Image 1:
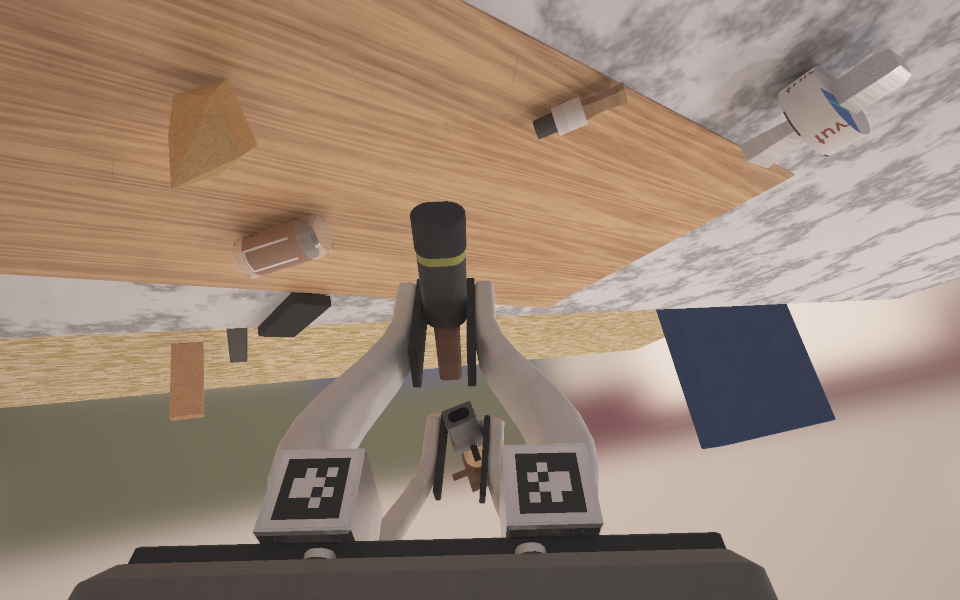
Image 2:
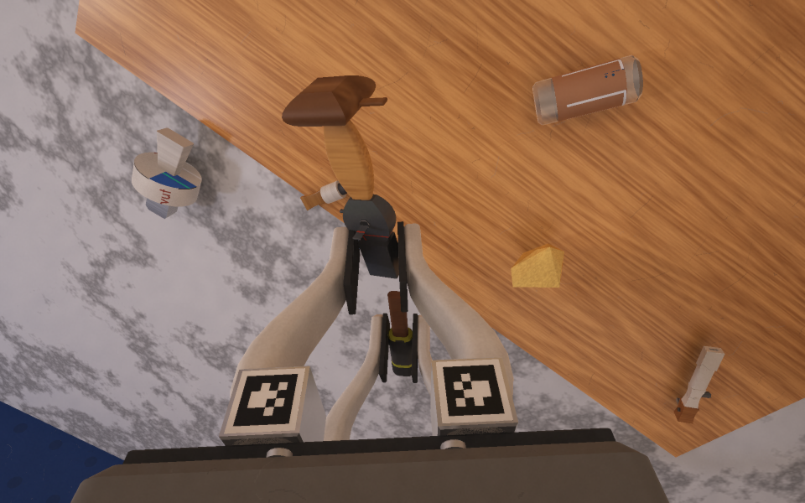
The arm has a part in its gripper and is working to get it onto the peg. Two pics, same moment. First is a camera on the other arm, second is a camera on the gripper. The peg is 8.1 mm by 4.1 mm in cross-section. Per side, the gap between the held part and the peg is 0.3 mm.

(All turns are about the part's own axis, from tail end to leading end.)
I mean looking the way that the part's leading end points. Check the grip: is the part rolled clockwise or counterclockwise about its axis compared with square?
clockwise
